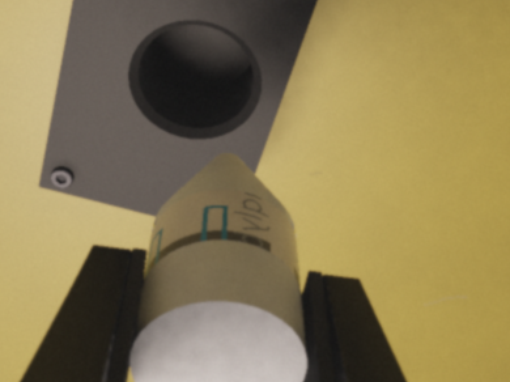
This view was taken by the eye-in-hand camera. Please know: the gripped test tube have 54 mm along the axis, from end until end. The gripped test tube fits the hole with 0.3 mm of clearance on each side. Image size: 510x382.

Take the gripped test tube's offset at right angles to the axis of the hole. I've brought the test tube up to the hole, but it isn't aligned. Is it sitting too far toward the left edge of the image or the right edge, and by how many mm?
The right edge, 10 mm

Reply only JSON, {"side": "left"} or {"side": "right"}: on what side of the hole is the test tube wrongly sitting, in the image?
{"side": "right"}

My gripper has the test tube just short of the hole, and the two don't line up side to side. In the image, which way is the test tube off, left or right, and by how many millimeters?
Right, 10 mm

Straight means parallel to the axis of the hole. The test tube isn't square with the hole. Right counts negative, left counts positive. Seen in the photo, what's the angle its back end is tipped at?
-3°

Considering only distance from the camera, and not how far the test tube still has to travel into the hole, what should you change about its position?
Move it closer to the camera

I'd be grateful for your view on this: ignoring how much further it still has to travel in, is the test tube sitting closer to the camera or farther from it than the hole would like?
farther

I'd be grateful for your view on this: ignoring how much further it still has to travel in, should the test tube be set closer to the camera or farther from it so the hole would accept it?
closer
